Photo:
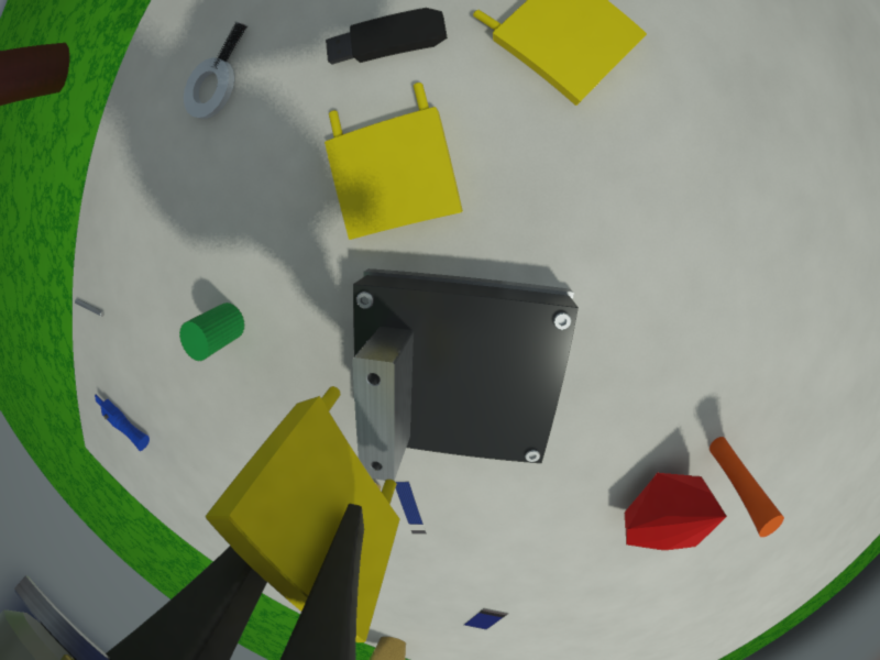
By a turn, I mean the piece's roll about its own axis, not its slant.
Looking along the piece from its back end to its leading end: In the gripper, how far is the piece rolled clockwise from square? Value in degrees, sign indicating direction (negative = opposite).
-26.8
